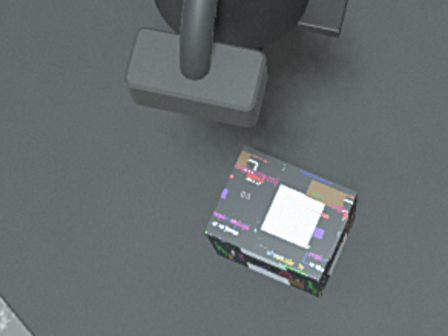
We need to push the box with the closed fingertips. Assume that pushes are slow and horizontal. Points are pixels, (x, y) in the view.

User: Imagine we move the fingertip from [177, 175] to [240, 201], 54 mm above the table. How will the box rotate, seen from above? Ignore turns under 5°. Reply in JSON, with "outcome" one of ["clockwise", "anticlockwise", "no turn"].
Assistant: {"outcome": "no turn"}
